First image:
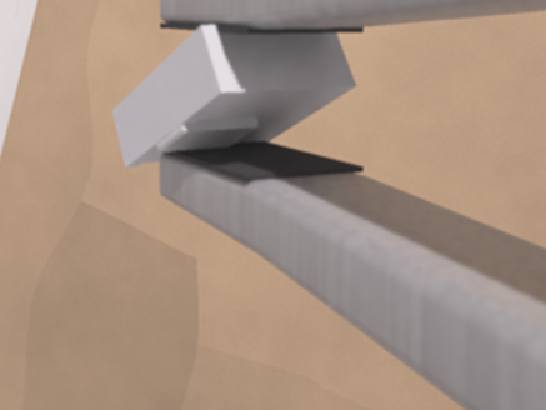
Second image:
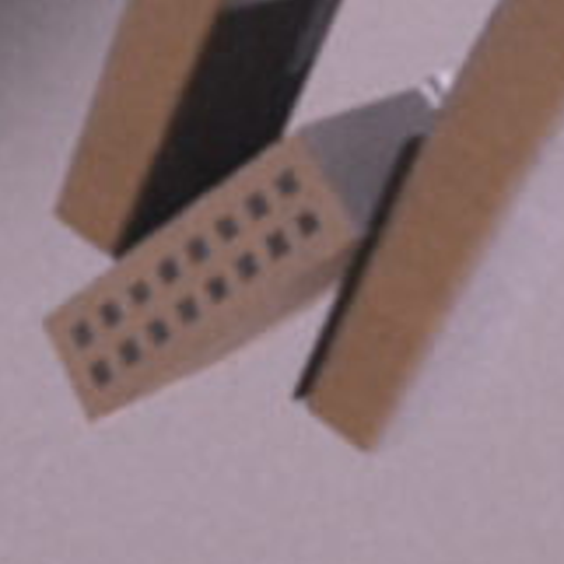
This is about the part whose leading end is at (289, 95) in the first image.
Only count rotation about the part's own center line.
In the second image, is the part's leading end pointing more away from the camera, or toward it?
toward

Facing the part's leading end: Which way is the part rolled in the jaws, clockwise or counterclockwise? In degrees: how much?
clockwise, 29 deg

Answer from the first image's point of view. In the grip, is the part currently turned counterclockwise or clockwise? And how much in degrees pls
counterclockwise, 29 deg

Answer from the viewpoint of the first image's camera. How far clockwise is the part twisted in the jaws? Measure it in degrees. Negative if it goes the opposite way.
-29
